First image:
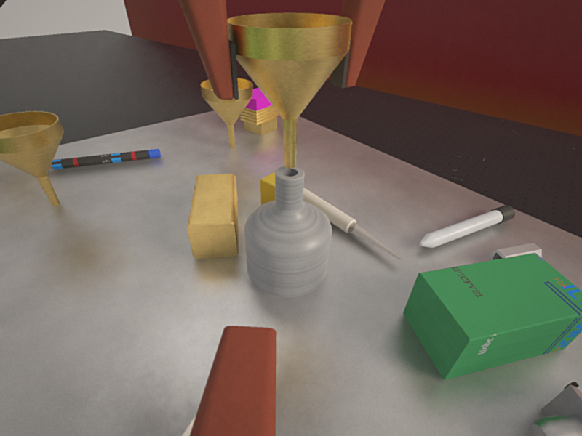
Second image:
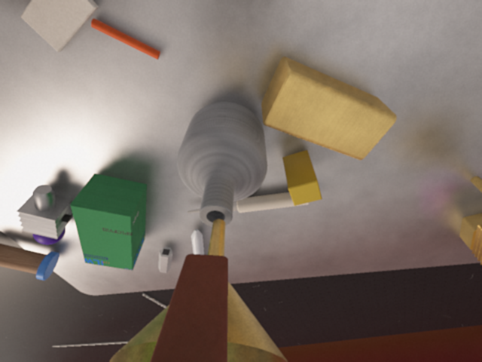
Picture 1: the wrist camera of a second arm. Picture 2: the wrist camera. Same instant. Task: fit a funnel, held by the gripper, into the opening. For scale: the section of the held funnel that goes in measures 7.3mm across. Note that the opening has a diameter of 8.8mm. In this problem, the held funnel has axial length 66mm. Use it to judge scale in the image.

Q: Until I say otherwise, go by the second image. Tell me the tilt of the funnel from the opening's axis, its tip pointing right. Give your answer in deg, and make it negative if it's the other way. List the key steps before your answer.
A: Tip at x=219, y=223
10 mm back along its center line: x=217, y=241
If it were straight, that would be at x=217, y=241
The difference has a component of 0.1 px right
At about 2.34 px/mm, that's 0.1 / 2.34 = 0.0 mm
Its tail end leans asin(0.0 / 10) = 0° that way
=> 0
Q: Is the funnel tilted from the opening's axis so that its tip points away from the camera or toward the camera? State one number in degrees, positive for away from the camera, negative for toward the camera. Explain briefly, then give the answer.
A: If it were straight, the funnel would be seen about 50° from end-on
It's seen about 48° from end-on
Its tail end leans 50 - 48 = 2° toward the camera, so its tip points away from the camera
=> 2
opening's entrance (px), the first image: x=289, y=172
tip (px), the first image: x=290, y=165
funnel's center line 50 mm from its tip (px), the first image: x=289, y=62
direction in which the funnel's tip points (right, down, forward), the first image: [0.00, 0.79, 0.61]
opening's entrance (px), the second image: x=215, y=217
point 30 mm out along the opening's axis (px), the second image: x=207, y=278
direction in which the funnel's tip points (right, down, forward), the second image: [0.01, -0.62, 0.79]
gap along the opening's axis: 2.8 mm
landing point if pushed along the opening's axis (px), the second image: x=219, y=218
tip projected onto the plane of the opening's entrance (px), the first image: x=290, y=170
